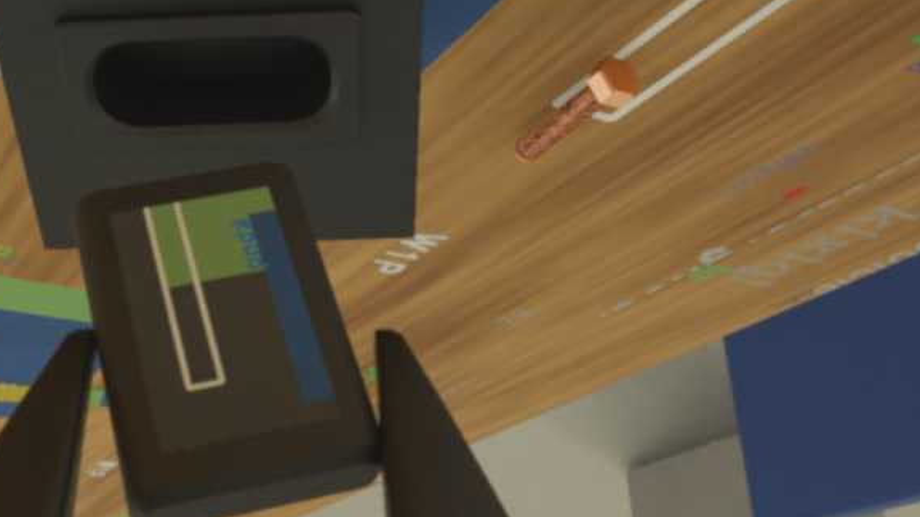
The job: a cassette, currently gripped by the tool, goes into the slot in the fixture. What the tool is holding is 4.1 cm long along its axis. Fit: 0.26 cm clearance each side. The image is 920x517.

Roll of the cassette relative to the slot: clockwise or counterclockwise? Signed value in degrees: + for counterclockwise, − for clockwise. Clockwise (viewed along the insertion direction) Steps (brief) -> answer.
Across its leading end, its midline runs from (82, 209) to (279, 175)
Matched to the slot, that would run from (83, 212) to (279, 172)
So it's rolled about 3° clockwise
So: -3

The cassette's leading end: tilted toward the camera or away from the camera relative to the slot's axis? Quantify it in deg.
toward, 8 degrees

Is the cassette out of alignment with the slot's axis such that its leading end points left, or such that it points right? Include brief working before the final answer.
Leading end at (182, 192)
30 mm back along its center line: (238, 403)
If it were straight, that would be at (164, 380)
The difference has a component of 76.4 px right
At about 9.7 px/mm, that's 76.4 / 9.7 = 7.9 mm
Its back end leans asin(7.9 / 30) = 15° that way, so its leading end points left
So: left

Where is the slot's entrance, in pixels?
(212, 88)

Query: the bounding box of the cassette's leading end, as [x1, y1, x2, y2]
[82, 163, 279, 220]

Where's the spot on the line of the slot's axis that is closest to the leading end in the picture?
(203, 197)
